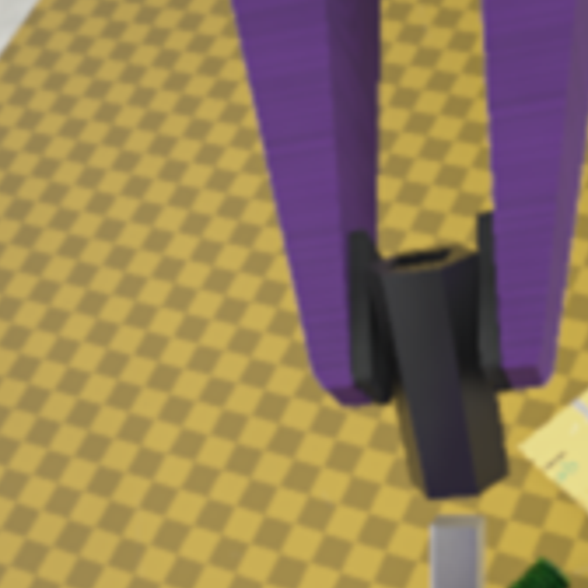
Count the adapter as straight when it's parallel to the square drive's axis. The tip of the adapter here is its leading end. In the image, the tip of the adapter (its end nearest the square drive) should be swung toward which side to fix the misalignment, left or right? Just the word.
left
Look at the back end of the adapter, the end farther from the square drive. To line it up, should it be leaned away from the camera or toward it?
Away
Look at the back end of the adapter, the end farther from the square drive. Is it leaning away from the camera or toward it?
Toward it
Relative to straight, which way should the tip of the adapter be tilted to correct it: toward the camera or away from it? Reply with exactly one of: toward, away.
toward
